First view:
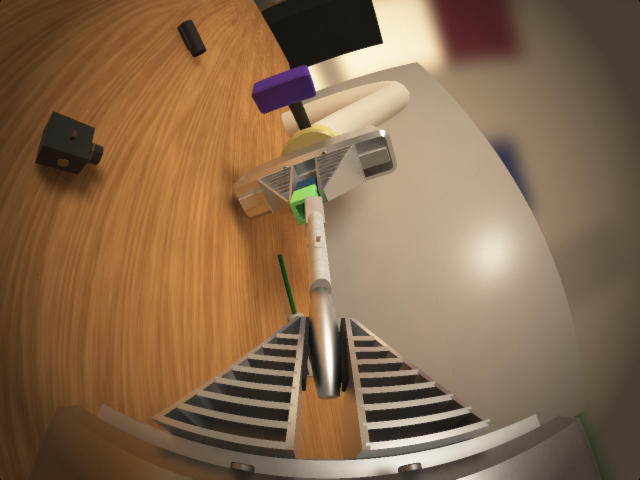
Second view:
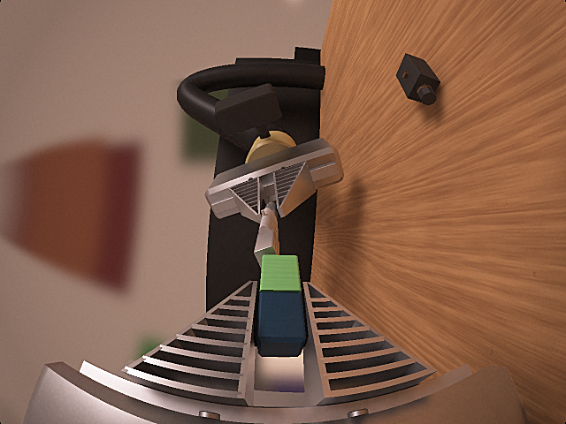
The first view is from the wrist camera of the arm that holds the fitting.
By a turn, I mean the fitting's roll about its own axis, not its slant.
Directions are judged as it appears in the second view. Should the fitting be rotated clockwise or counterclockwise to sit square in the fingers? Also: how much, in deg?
Clockwise, 0.7°
